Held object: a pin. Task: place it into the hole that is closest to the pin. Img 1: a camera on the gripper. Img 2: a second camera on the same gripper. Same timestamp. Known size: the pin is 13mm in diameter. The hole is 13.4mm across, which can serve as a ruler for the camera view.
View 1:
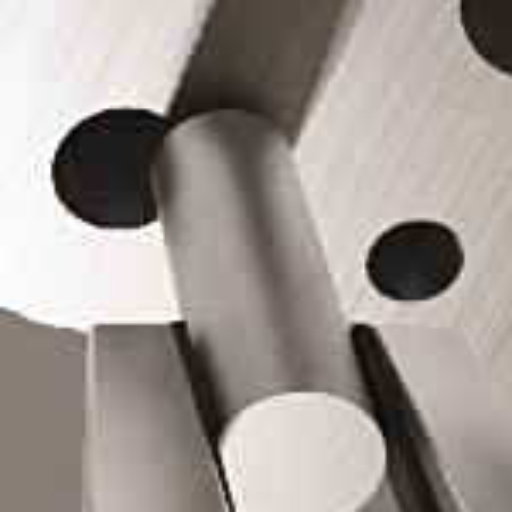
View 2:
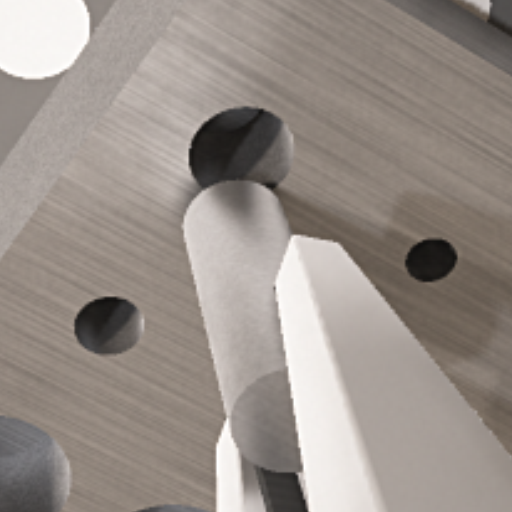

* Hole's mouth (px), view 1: (122, 169)
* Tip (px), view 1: (222, 171)
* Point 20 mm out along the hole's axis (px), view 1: (150, 286)
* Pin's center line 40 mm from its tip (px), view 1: (293, 444)
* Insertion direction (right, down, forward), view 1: [0.00, -0.43, 0.90]
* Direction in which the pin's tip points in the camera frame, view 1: [0.02, -0.45, 0.89]
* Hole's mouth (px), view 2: (241, 154)
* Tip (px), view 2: (234, 225)
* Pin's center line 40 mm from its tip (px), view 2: (289, 408)
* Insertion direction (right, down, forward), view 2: [0.00, -0.43, 0.90]
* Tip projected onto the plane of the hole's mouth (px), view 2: (231, 215)
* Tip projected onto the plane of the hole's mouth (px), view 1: (218, 158)
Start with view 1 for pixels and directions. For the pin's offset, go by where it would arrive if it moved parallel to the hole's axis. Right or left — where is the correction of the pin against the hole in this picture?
Left
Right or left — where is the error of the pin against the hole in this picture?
Right
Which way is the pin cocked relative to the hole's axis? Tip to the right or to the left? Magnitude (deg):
Right, 2°
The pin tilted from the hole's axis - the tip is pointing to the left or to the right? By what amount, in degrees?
Right, 2°
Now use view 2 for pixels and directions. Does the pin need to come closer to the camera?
Yes.
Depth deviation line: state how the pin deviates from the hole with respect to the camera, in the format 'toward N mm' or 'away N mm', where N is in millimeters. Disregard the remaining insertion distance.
away 8.2 mm
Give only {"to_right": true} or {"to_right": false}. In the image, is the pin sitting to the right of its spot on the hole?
{"to_right": false}
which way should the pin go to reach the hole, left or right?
right
